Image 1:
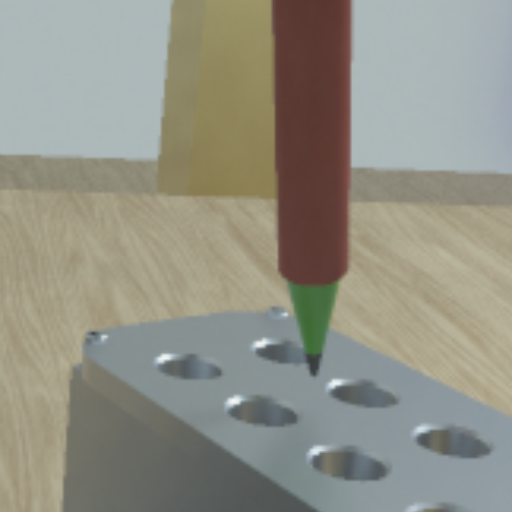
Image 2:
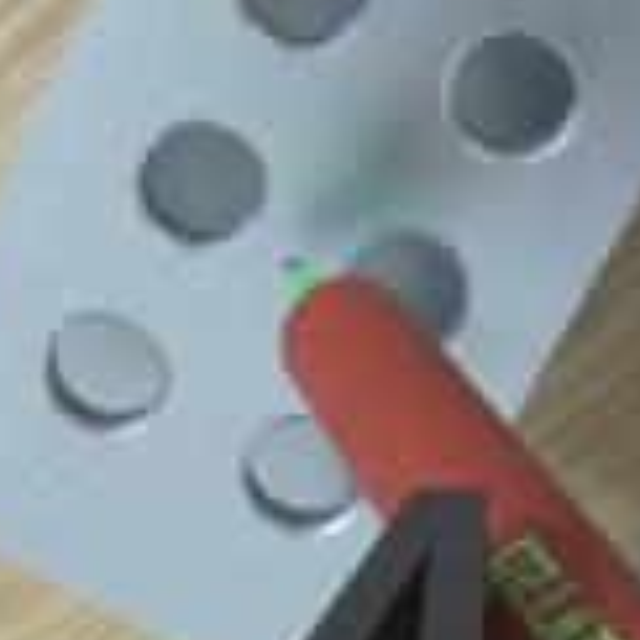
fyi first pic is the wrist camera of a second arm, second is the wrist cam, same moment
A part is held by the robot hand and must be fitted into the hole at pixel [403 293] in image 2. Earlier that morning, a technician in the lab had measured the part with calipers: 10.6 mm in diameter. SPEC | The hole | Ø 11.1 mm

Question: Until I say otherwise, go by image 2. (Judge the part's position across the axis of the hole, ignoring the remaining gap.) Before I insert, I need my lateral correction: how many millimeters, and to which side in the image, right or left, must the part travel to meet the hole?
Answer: 10.3 mm, right
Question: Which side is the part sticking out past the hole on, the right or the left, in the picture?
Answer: left
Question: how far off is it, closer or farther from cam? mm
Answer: closer, 1.3 mm
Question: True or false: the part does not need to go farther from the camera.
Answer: False
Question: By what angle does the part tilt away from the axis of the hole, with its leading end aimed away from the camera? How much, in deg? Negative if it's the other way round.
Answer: 5.2
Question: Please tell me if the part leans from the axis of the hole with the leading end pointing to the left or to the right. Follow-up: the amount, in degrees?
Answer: 17.6 degrees left
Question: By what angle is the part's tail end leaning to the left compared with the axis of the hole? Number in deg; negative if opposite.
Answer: -17.6
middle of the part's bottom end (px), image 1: [313, 374]
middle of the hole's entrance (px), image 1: [263, 410]
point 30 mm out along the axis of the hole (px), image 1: [285, 225]
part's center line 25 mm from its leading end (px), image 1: [313, 241]
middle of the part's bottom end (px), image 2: [290, 264]
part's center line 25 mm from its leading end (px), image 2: [360, 359]
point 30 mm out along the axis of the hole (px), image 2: [381, 419]
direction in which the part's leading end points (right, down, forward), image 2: [-0.32, -0.19, 0.93]
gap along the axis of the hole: 4.2 mm
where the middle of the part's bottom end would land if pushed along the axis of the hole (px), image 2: [295, 250]
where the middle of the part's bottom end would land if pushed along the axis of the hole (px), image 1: [310, 399]
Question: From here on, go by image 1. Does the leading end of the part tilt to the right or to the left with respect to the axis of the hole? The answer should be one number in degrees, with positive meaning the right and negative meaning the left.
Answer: 6.3
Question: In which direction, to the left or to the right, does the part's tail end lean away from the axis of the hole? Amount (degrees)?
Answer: 6.3 degrees left
